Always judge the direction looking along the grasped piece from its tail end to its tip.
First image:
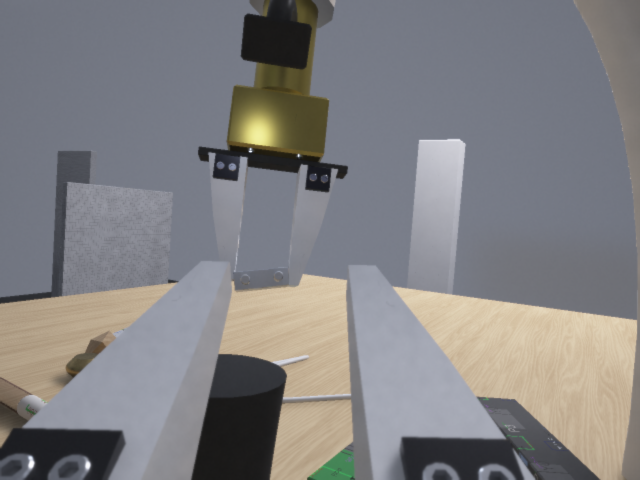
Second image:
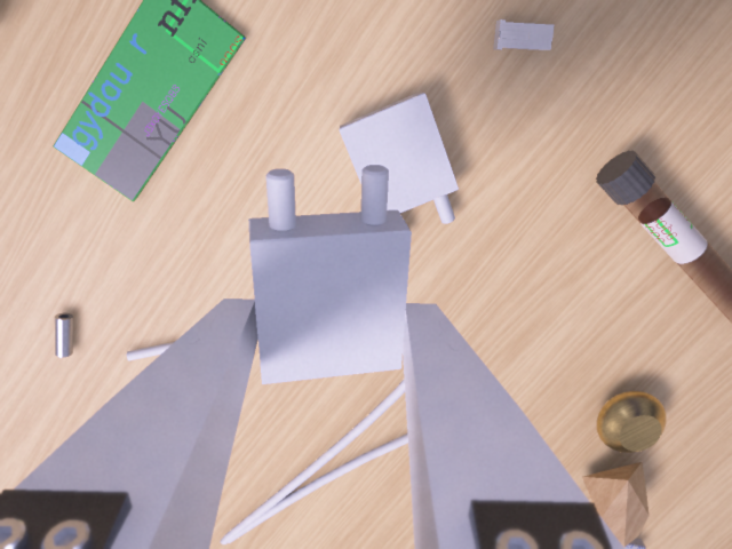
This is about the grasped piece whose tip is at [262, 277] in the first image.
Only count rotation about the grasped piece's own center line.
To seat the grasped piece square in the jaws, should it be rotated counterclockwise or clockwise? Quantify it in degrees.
11.6° counterclockwise
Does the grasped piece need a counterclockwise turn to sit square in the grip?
yes
